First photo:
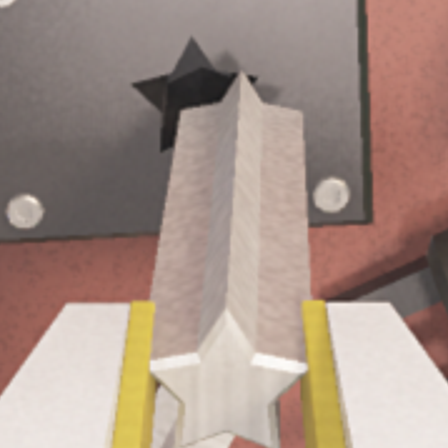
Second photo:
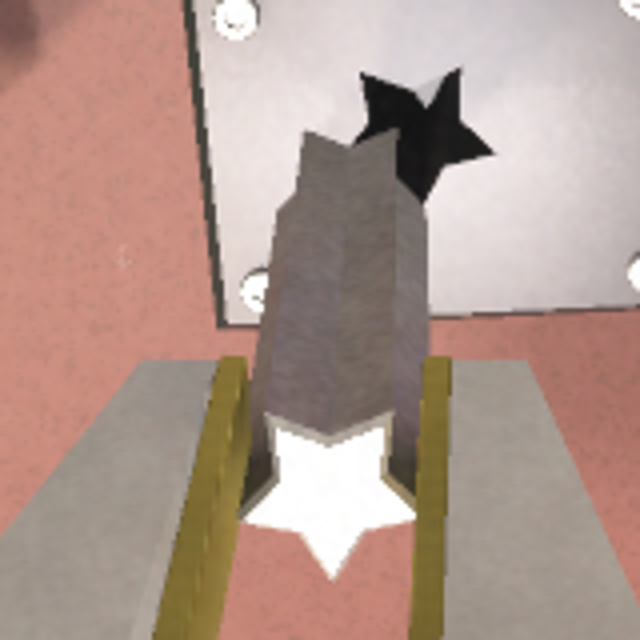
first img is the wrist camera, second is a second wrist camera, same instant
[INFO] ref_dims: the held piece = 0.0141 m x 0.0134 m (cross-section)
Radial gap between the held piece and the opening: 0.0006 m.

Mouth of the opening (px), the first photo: (195, 100)
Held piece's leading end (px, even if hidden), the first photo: (241, 127)
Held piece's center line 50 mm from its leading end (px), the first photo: (227, 370)
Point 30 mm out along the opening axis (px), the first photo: (190, 201)
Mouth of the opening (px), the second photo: (414, 133)
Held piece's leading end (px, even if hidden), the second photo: (351, 184)
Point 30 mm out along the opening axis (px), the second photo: (403, 276)
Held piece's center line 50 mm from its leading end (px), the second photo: (332, 468)
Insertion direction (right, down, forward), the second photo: [0.00, -0.30, 0.95]
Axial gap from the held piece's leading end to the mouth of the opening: 10.7 mm
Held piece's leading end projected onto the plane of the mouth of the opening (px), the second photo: (358, 138)
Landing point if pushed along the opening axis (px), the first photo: (240, 95)
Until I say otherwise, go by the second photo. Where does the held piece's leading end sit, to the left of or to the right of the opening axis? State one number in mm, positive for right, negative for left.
-5.5
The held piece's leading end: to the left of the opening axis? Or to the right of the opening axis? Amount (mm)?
Left, 5.5 mm
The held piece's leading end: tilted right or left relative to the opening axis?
Left
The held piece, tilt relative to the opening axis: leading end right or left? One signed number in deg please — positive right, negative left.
-2
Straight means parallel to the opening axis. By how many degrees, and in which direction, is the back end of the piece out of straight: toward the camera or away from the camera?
2°, toward the camera
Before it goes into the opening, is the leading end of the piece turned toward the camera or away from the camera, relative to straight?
away
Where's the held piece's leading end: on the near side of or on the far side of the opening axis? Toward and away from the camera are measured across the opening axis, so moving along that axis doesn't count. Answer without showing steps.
Far side
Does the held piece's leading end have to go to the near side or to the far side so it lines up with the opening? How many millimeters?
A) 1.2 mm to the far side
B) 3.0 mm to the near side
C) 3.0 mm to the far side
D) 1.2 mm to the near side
D
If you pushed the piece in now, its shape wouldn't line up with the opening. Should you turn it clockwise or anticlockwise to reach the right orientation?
Turn it anticlockwise.
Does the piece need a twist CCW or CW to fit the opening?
It needs a 3° twist CCW.
